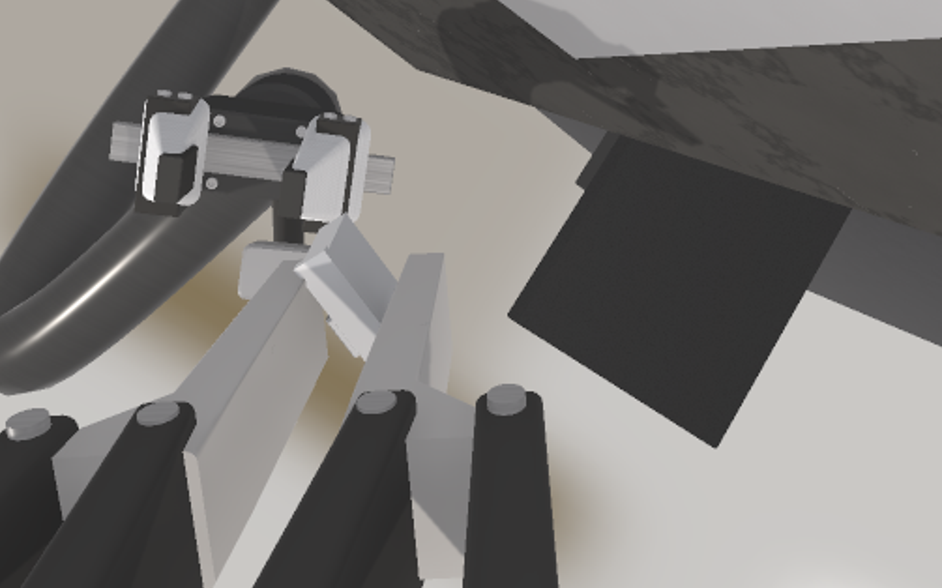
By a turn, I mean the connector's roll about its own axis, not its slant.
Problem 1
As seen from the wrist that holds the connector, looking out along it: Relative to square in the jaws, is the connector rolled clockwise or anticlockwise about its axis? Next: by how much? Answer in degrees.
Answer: anticlockwise, 29 deg
